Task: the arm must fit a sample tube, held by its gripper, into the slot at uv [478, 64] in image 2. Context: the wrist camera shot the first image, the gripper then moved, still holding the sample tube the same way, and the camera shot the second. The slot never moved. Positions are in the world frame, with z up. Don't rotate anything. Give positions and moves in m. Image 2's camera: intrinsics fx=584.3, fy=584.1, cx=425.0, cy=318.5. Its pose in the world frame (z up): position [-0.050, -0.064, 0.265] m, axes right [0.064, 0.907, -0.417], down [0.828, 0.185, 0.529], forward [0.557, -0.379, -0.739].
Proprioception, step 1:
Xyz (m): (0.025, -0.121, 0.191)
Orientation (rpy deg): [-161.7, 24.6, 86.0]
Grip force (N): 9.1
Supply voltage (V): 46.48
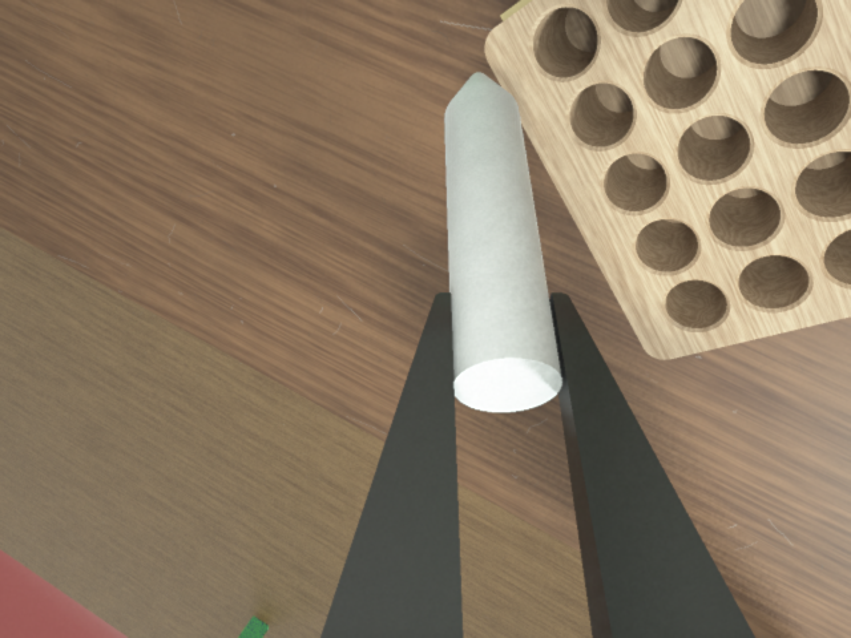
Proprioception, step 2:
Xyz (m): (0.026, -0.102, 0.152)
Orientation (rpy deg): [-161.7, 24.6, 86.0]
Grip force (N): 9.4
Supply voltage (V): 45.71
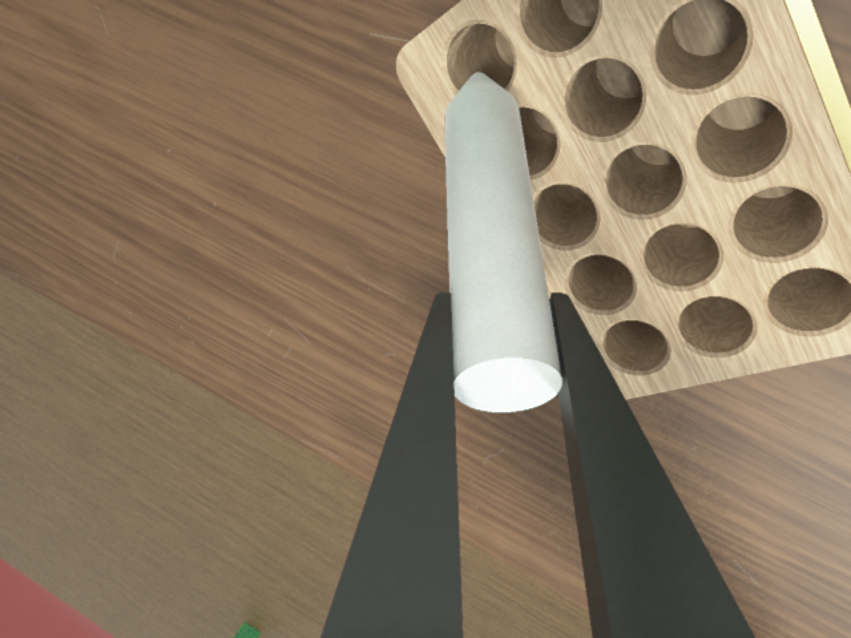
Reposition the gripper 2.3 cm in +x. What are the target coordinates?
(0.049, -0.102, 0.152)

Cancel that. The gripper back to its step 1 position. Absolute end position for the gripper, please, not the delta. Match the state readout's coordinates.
(0.025, -0.121, 0.191)

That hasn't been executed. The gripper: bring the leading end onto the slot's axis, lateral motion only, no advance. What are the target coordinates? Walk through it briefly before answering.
Now at (0.026, -0.102, 0.152)
Move by (-0.004, -0.001, 0.000)
x: 0.026 - 0.004 = 0.022
y: -0.102 - 0.001 = -0.103
z: 0.152 + 0.000 = 0.152
Answer: (0.022, -0.103, 0.152)
